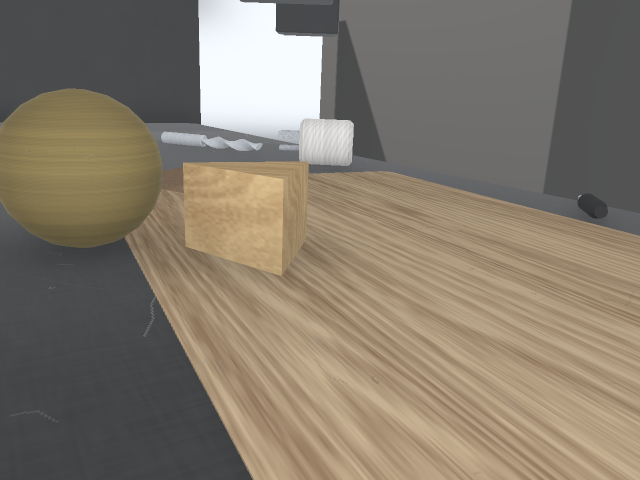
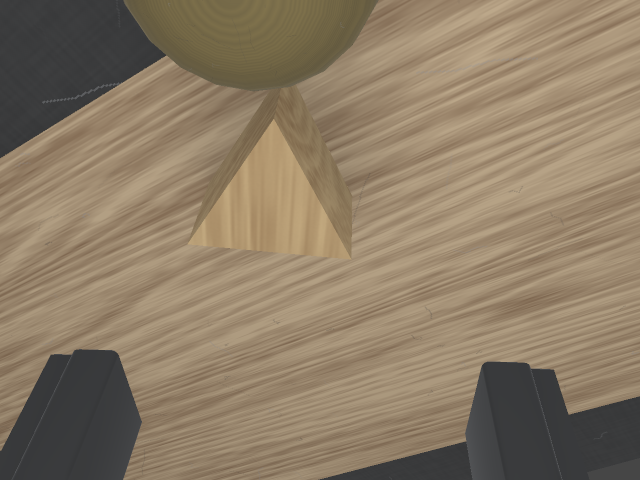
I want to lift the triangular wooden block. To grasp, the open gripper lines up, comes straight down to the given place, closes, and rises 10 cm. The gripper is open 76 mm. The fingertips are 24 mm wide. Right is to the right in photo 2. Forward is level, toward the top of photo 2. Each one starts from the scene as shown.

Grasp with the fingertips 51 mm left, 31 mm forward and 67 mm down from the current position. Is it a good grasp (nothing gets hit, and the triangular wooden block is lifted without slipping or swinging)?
No.

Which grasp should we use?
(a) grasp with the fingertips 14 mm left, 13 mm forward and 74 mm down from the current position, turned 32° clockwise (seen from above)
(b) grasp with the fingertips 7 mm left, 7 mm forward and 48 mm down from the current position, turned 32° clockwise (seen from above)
(a)

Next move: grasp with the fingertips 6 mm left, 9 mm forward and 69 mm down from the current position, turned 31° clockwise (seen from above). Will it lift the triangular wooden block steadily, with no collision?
Yes

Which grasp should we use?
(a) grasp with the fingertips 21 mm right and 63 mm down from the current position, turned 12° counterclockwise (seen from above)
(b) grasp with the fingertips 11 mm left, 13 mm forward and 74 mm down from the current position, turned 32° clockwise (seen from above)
(b)

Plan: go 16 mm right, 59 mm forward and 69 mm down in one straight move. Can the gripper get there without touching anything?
No

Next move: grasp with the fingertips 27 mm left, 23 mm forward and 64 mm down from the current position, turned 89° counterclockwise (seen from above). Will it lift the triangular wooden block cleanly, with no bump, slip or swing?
No
